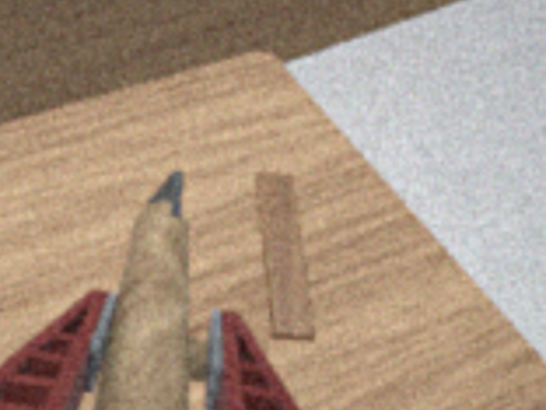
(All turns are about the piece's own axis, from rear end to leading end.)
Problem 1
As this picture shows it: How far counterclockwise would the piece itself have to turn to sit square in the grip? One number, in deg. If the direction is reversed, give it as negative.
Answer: +27
